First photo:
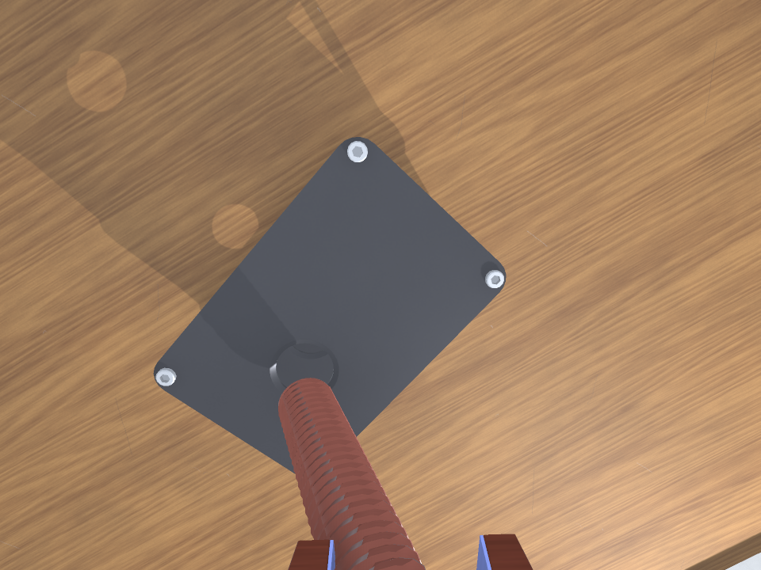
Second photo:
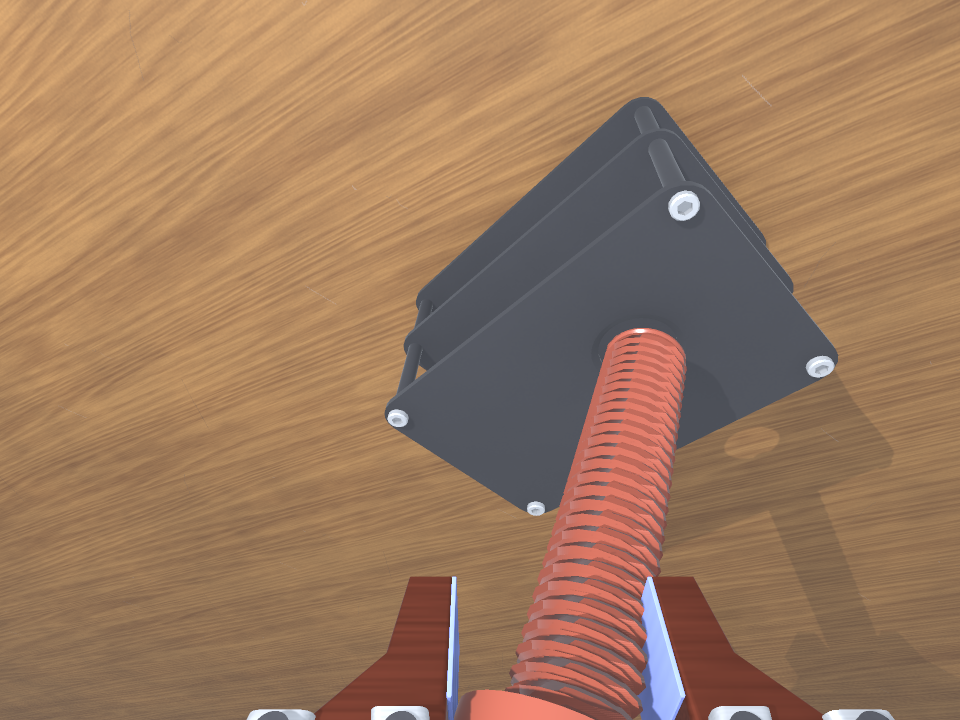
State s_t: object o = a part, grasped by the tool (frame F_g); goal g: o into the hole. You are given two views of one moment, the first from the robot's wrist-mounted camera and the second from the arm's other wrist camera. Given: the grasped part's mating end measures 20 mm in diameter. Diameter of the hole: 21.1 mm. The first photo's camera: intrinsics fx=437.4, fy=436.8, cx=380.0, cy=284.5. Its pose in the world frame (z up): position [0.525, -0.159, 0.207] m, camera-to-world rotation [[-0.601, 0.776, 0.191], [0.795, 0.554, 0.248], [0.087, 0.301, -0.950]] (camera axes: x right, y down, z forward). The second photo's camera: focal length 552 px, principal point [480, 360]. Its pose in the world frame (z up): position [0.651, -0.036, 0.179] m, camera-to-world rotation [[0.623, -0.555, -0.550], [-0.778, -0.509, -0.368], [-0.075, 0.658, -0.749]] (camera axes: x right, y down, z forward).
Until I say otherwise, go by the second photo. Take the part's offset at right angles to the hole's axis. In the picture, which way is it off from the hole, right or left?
right
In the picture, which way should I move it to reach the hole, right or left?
left
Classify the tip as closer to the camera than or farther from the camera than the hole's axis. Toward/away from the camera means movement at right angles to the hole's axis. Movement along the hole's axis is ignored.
closer
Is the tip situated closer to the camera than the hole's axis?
yes
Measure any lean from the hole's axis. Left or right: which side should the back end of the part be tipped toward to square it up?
Right
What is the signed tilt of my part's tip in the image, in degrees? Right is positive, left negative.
15°
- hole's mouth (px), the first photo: [304, 370]
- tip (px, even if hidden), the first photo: [305, 402]
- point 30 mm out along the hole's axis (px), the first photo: [296, 419]
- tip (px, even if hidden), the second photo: [645, 357]
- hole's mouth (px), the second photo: [637, 351]
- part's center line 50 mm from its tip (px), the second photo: [610, 523]
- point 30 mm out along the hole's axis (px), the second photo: [655, 434]
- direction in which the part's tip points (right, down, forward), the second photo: [0.34, -0.62, 0.70]
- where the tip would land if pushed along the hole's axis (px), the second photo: [639, 332]
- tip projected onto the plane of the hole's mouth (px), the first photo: [307, 386]
